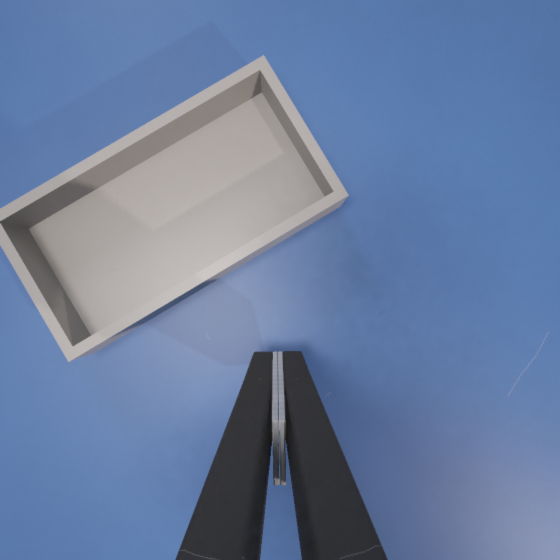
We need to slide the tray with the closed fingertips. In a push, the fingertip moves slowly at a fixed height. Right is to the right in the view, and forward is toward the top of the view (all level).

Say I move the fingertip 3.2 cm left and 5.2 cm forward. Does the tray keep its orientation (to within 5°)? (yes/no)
yes
